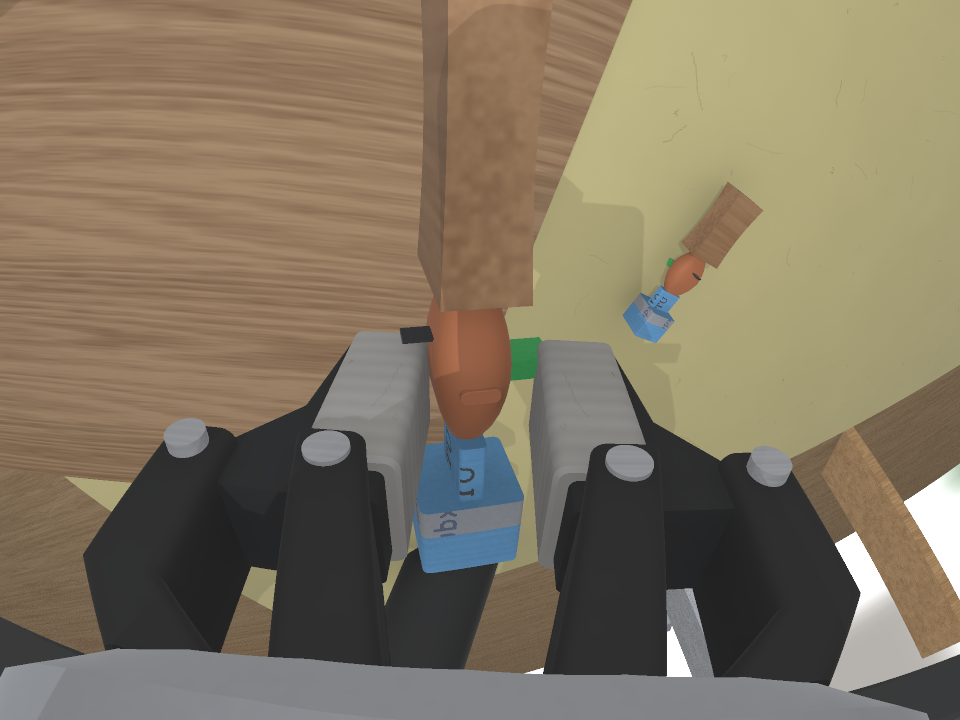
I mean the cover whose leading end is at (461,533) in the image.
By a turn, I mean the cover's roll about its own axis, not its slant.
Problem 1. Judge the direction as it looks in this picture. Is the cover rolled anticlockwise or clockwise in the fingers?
anticlockwise
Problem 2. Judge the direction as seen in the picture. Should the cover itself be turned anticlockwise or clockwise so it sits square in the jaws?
clockwise
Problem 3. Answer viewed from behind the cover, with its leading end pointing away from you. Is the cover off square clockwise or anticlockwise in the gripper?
anticlockwise
